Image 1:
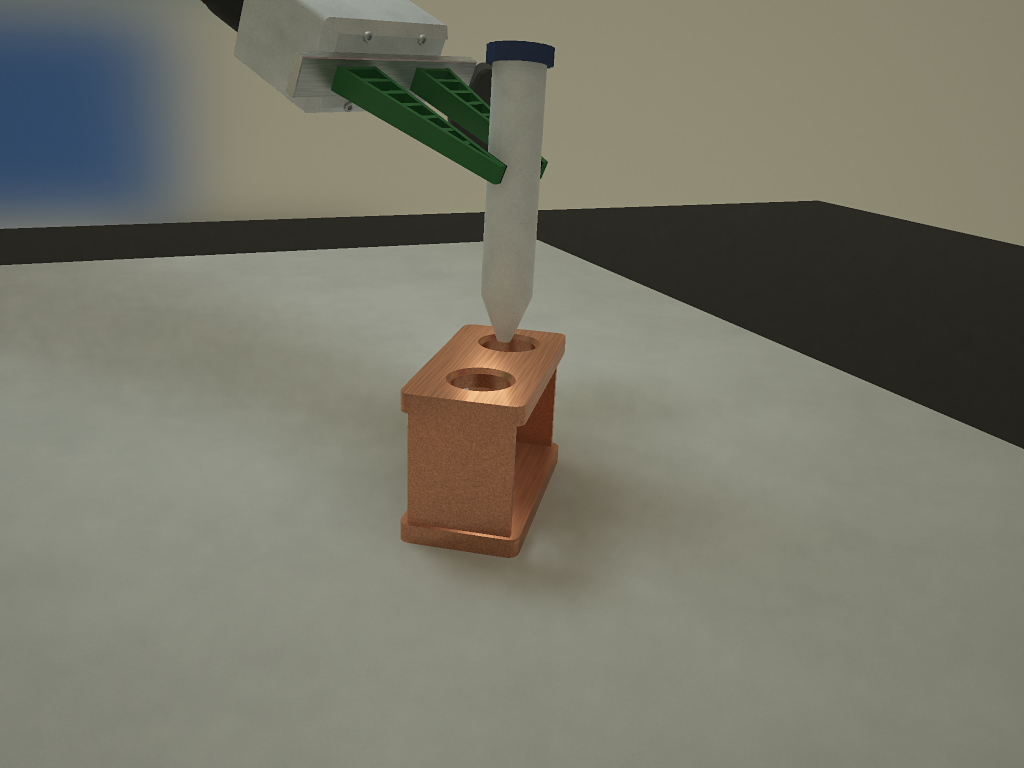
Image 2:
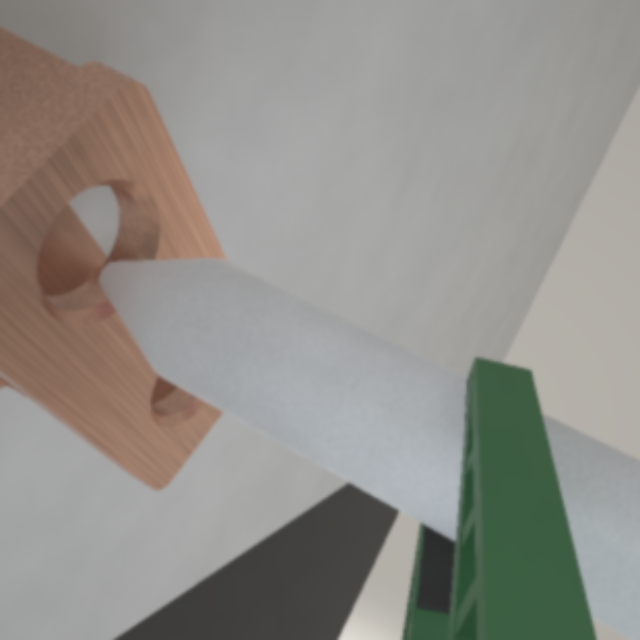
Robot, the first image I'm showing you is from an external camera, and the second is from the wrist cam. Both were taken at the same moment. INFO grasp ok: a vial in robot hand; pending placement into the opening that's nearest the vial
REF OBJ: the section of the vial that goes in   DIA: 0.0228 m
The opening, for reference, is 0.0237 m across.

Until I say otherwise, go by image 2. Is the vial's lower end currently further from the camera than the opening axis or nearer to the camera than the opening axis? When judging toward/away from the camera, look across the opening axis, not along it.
Further
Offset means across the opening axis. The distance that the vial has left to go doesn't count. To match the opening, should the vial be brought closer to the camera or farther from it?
Closer
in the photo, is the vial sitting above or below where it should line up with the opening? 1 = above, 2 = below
2
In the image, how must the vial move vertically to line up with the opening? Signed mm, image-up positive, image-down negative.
+2.6 mm
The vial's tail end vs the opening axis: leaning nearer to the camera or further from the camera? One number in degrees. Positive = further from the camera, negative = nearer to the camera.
-8.3
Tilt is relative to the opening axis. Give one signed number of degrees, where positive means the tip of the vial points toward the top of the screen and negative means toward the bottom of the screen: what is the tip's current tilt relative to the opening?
-1.5
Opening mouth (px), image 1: (509, 342)
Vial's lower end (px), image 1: (503, 341)
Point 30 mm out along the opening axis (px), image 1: (511, 276)
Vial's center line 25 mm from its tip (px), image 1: (507, 284)
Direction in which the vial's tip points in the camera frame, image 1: [-0.06, 0.98, 0.20]
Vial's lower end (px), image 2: (113, 276)
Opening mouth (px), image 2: (103, 255)
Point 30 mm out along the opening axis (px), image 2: (243, 333)
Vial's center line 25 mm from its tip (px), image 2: (218, 331)
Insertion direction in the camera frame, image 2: [-0.87, -0.48, 0.14]
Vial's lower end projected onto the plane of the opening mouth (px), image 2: (106, 273)
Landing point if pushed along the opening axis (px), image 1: (503, 344)
